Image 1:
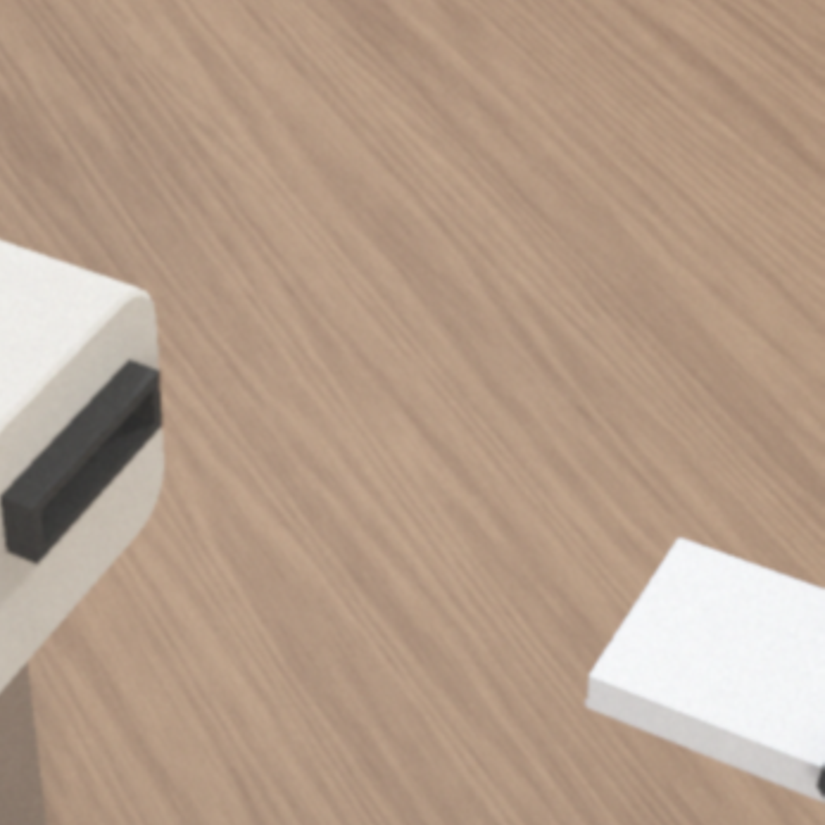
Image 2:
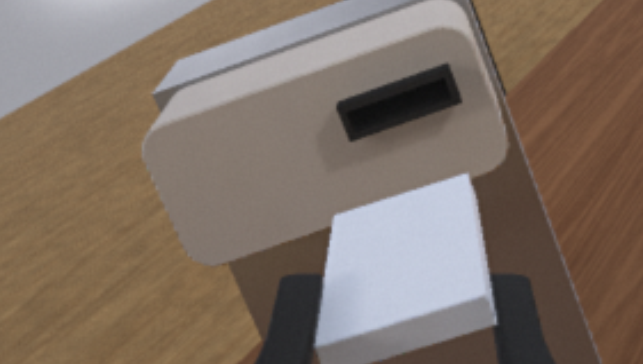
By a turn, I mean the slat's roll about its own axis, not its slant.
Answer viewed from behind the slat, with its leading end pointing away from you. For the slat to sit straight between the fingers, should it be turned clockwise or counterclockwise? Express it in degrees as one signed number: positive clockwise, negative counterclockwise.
19

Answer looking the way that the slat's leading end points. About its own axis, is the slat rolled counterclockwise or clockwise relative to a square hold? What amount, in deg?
counterclockwise, 19°

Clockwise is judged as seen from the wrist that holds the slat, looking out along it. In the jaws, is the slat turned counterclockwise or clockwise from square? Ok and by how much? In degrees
counterclockwise, 19°

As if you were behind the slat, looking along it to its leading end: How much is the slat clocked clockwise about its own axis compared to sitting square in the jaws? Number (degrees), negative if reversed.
-19
